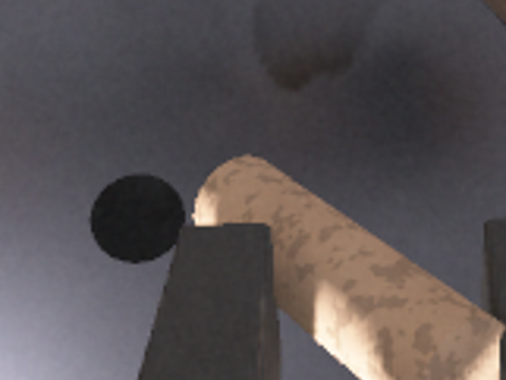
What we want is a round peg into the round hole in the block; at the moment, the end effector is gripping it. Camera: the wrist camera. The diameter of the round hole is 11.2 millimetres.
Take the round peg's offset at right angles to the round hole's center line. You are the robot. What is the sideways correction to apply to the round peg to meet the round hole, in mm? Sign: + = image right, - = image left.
-11.1 mm

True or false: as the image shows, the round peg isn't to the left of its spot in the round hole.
True

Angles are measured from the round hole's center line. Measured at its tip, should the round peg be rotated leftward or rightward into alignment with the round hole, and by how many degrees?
Rightward, 28°

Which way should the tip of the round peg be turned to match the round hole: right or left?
Right

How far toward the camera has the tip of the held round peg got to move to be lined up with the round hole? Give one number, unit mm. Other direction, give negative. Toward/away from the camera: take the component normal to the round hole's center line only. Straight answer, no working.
-7.3

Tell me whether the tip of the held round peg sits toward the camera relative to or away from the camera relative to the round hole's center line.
Toward

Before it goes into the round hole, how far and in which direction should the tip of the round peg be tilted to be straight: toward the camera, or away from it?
3° away from the camera
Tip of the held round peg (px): (237, 203)
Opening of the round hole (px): (138, 218)
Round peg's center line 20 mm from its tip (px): (344, 285)
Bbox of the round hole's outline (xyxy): [90, 174, 185, 263]
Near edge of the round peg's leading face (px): (239, 157)
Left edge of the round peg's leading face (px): (194, 215)
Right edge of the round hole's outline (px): (185, 217)
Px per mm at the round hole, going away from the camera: 8.0
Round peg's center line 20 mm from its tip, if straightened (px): (245, 294)
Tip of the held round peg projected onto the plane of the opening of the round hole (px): (233, 157)
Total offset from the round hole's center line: 13.3 mm
